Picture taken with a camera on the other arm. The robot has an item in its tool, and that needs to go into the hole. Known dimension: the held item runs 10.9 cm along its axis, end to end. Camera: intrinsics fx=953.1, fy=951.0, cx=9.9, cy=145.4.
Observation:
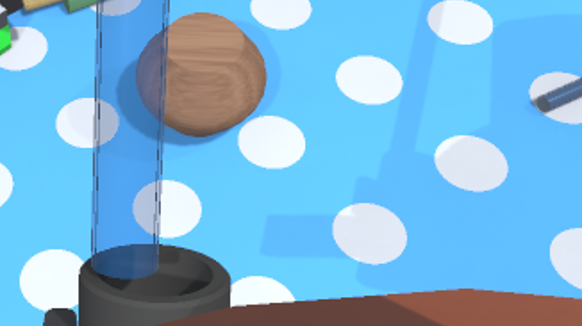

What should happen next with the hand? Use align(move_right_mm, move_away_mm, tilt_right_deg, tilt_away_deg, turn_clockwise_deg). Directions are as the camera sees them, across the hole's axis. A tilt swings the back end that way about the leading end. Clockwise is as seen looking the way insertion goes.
align(2.8, 0.6, 0, -1, 0)
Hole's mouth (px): (154, 271)
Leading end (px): (124, 265)
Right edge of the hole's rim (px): (213, 274)
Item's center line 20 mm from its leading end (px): (131, 54)
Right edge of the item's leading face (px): (157, 267)
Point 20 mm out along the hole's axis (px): (161, 62)
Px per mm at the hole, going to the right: 10.8
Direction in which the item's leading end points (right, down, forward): [0.00, 0.96, 0.27]
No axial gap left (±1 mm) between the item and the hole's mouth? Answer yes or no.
Yes
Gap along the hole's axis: 0.7 mm
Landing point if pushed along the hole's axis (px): (123, 272)
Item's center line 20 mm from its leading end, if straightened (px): (129, 55)
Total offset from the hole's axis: 2.9 mm
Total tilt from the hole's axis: 1°
